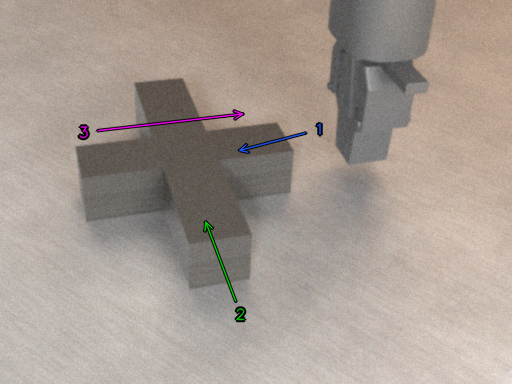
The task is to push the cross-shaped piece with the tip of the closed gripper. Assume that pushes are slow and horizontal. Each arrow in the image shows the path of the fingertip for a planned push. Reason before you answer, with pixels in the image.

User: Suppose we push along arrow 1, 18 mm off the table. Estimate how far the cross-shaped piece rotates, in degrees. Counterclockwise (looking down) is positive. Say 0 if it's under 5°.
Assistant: Center of mass: [185, 170]
Path: [305, 133] to [239, 150]
Looking along the push, its line passes 1 mm left of the center of mass.
That leaves almost no lever to turn it.
Answer: 0
